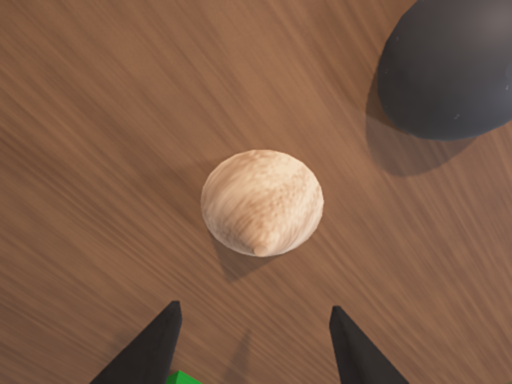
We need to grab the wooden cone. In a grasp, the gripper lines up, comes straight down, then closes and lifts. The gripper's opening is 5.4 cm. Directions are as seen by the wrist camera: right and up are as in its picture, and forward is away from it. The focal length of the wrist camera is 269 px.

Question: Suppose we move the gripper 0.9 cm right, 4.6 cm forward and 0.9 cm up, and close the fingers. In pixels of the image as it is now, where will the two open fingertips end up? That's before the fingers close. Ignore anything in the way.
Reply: [221, 255] and [323, 258]

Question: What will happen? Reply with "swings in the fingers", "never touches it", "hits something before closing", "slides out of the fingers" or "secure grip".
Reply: slides out of the fingers
